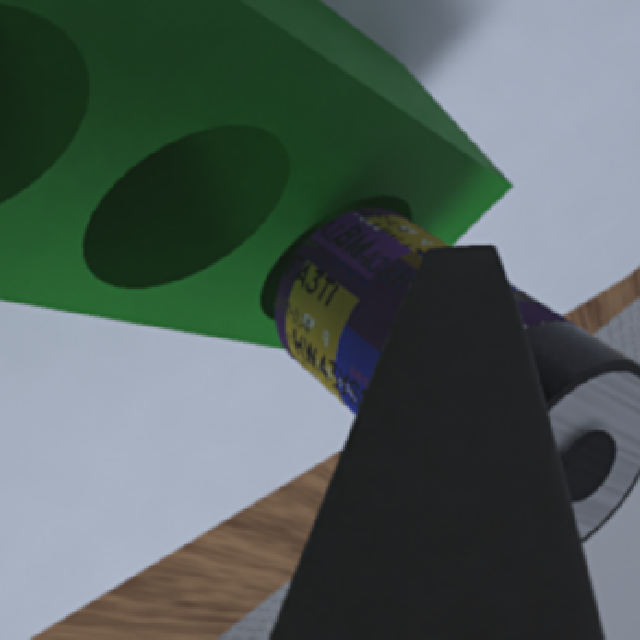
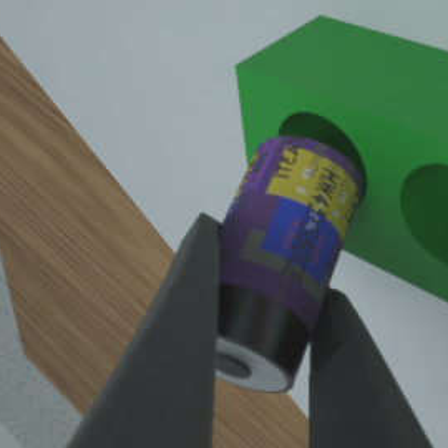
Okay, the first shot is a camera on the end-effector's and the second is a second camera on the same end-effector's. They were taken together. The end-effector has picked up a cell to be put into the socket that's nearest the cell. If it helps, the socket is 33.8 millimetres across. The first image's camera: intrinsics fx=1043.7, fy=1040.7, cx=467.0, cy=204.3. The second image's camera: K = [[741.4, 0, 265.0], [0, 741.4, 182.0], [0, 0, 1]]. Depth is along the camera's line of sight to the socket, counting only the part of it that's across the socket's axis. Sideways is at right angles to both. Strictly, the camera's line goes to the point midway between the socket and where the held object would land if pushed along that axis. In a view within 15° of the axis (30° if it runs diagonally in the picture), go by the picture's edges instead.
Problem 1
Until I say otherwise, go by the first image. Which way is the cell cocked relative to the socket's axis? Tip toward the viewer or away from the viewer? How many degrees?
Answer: Away, 23°

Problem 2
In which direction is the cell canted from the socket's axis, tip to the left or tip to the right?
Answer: Left

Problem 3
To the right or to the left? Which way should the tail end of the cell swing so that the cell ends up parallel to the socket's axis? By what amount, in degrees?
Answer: Left, 10°

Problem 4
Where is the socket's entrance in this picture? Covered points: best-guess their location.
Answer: [338, 260]

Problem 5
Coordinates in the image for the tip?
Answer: [352, 289]

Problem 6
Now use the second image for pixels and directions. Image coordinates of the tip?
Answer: [308, 172]

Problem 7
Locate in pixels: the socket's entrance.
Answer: [320, 163]

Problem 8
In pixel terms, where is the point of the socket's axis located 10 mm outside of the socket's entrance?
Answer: [299, 179]

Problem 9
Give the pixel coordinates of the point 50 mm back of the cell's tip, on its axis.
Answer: [246, 324]

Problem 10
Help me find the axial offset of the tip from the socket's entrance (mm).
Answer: 6.8 mm

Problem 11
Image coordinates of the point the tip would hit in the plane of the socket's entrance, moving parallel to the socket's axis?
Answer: [322, 161]

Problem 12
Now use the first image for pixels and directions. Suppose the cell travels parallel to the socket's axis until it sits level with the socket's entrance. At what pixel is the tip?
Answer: [332, 263]

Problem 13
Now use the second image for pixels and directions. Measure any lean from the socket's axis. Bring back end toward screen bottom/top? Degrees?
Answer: Toward screen top, 25°

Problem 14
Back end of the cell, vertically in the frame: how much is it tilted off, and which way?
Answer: 25°, down

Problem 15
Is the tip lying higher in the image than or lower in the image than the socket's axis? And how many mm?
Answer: 0.0 mm
